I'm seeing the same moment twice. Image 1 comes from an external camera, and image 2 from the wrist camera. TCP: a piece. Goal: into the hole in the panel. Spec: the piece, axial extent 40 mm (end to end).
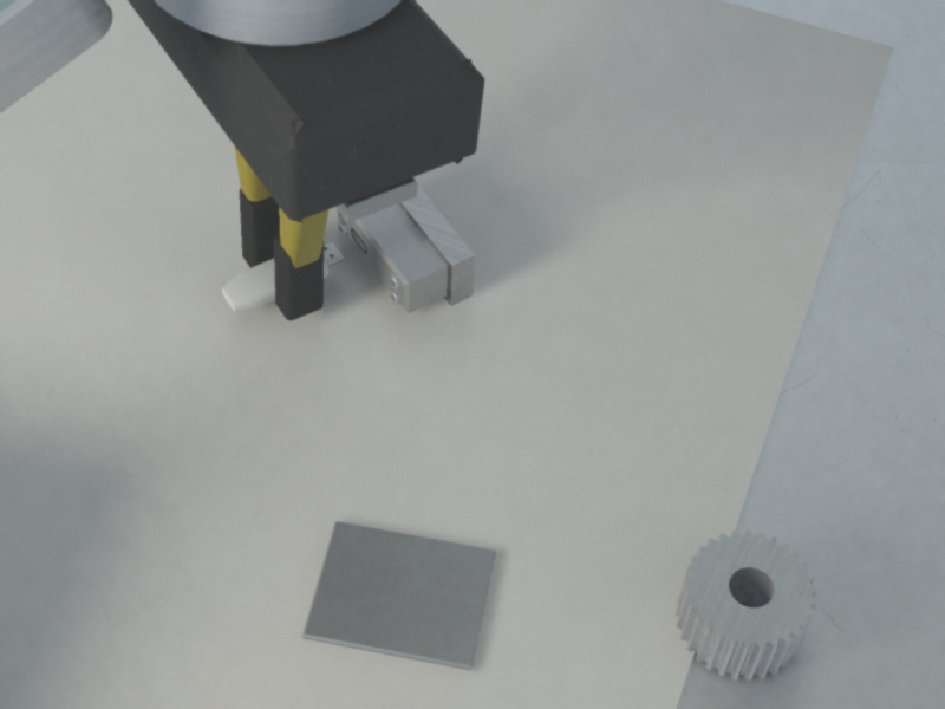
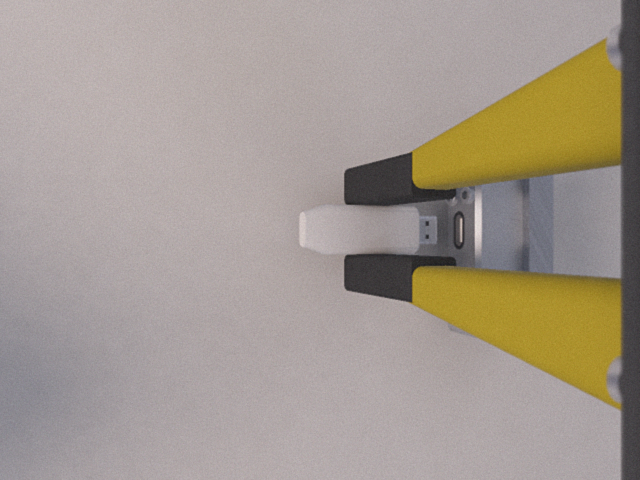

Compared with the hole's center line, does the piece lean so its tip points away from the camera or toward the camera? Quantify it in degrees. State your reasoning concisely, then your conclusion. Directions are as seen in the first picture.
If it were straight, the piece would be seen about 73° from end-on
It's seen about 73° from end-on
Its rear end leans 73 - 73 = 0°
Answer: 0°
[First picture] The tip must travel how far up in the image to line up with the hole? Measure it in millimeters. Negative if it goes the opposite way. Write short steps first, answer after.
Tip at (337, 250), hole at (359, 240)
Gap along the axis ≈ 7.9 mm
Pushed straight in, it lands at (359, 241)
Its miss has a component of 0.5 px down in the image
Scale that way ≈ 3.08 px/mm
Offset = 0.5 / 3.08 = 0.2 mm
Answer: 0.2
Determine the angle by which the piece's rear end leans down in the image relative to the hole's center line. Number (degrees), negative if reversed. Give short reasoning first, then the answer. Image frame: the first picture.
Tip at (337, 250)
30 mm back along its center line: (255, 287)
If it were straight, that would be at (255, 287)
The difference has a component of 0.0 px up in the image
At about 3.16 px/mm, that's 0.0 / 3.16 = 0.0 mm
Its rear end leans asin(0.0 / 30) = 0° that way
Answer: 0
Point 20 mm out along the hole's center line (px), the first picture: (304, 264)
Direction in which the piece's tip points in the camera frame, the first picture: [0.85, -0.41, 0.34]
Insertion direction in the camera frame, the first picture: [0.85, -0.41, 0.34]
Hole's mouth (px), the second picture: (458, 230)
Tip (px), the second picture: (435, 230)
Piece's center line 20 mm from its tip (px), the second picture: (371, 229)
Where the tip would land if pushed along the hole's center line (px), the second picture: (458, 230)
